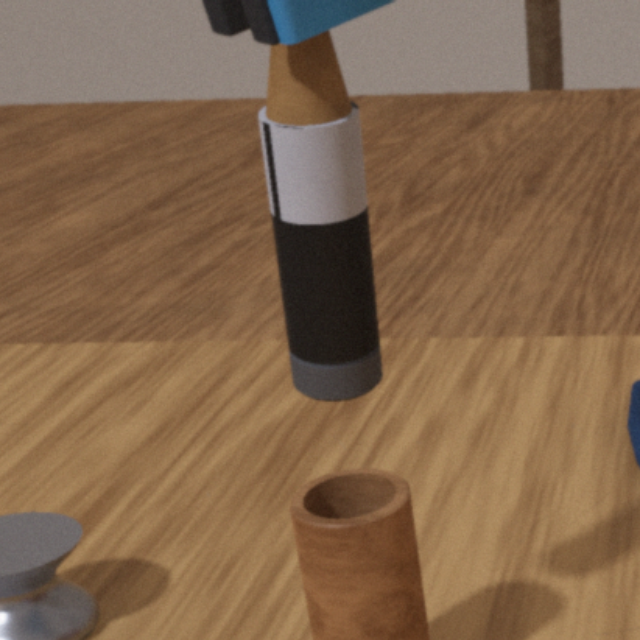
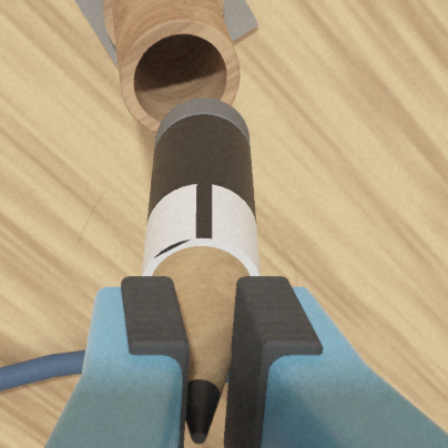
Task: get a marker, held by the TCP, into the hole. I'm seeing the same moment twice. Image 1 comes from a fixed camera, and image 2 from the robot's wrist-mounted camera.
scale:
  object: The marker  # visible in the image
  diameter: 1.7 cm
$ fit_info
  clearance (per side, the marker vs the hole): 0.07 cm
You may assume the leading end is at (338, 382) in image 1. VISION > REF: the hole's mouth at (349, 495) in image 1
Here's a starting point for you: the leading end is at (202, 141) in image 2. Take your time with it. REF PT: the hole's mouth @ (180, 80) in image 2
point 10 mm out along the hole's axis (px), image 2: (184, 100)

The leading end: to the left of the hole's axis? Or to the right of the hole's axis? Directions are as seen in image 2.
right

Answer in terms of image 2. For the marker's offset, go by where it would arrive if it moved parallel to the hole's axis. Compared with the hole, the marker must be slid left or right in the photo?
Left
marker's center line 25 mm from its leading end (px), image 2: (201, 203)
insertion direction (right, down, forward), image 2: [0.00, -0.62, 0.79]

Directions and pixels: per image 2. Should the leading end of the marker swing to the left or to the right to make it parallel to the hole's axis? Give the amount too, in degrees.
6 degrees left
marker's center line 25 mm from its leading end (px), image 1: (325, 261)
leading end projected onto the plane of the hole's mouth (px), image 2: (190, 93)

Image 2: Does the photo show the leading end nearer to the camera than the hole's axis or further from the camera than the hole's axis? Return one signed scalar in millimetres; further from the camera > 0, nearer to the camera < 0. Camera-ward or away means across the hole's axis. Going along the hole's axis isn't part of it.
+3.0

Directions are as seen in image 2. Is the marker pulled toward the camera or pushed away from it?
pushed

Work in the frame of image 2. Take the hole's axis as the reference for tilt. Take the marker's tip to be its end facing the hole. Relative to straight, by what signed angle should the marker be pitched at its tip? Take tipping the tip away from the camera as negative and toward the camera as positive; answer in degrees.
+3°

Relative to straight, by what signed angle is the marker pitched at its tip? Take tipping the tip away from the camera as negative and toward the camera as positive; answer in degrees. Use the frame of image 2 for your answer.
-3°
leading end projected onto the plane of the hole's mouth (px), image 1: (354, 487)
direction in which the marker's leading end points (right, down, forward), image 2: [0.11, -0.60, 0.79]
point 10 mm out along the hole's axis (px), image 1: (342, 450)

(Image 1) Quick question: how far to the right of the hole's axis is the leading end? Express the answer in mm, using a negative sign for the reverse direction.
+1.2
